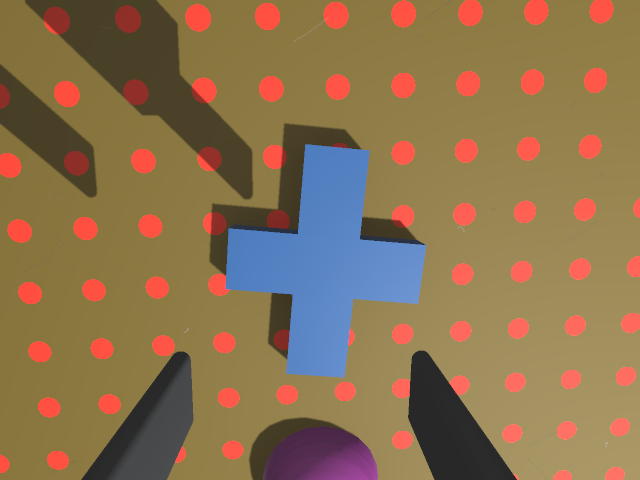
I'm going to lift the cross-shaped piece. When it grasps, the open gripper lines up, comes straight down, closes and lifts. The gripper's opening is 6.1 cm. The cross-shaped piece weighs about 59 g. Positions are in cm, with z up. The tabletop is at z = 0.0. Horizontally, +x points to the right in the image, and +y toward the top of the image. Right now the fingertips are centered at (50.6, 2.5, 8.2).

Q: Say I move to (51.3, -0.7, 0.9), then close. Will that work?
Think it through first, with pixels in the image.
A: Open fingertips: (256, 366) and (381, 365)
Their height above the table: 0.9 cm
Way in: clear.
The fingers overlap it by 0.5 cm from their tips.
Width at the pads: 2.8 cm
Once gripped, the pads press on it head-on.
Weight: about 59 g
Center of mass: (325, 263), 4.8 cm horizontally from the middle of where it's gripped
The pads can hold that.
Answer: Yes.

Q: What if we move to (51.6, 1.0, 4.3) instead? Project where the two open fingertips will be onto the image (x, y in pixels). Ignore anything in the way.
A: (252, 368) and (407, 367)

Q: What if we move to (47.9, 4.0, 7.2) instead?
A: (109, 323) and (315, 323)

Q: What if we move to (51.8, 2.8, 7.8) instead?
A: (241, 371) and (449, 370)

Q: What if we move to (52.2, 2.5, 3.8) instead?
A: (266, 326) and (418, 326)

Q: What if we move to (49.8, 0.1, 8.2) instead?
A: (171, 465) and (379, 461)

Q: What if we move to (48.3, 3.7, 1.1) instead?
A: (187, 279) and (320, 280)

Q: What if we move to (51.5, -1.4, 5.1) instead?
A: (247, 436) and (406, 433)
